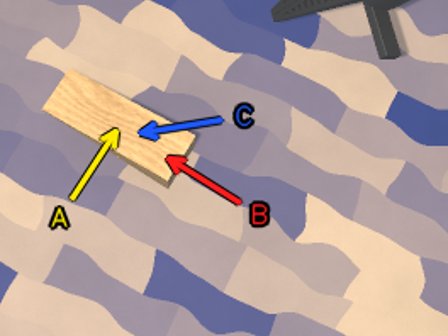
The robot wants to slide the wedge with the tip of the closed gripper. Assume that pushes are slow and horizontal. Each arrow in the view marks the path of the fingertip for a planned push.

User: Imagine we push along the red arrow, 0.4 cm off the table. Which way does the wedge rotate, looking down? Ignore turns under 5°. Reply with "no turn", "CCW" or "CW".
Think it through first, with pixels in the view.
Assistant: The push goes from [238, 202] to [169, 158].
In the view, it goes mostly left.
The center of mass is at [134, 135].
The push's line passes through the center of mass.
Pushing left, through the center of mass, slides it with almost no turn.
Answer: no turn
